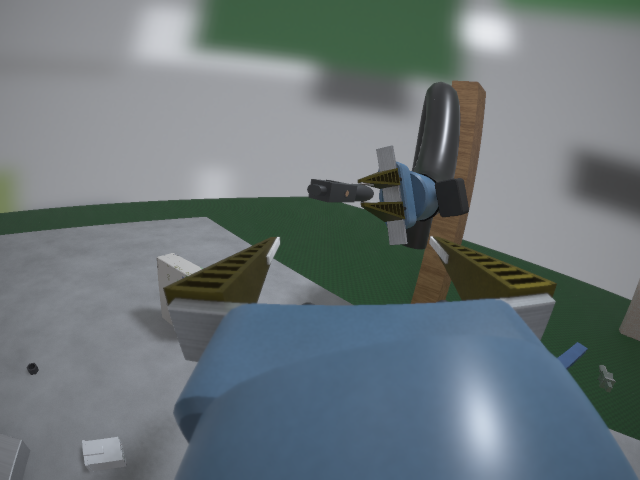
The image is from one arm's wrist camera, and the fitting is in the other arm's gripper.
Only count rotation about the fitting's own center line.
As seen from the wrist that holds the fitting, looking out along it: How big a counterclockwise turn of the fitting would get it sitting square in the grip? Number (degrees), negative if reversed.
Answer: -21
